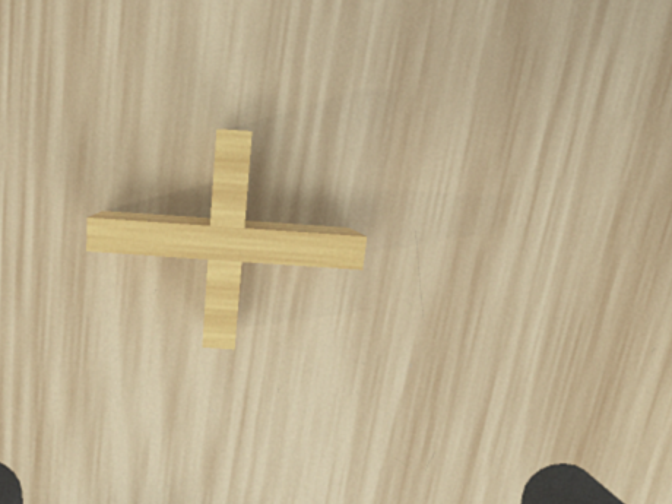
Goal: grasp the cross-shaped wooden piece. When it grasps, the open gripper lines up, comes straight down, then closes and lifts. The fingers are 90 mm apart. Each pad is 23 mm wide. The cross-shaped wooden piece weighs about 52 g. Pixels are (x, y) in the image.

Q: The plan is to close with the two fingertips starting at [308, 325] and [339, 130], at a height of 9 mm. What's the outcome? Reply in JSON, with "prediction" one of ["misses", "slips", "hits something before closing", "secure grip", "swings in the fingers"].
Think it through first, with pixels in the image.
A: Way in: clear.
The fingers overlap it by 22 mm from their tips.
Width at the pads: 15 mm
Once gripped, the pads press on it about 5° from head-on.
Weight: about 52 g
Center of mass: [225, 238], 44 mm horizontally from the middle of where it's gripped
The pads can hold that.
Answer: {"prediction": "secure grip"}
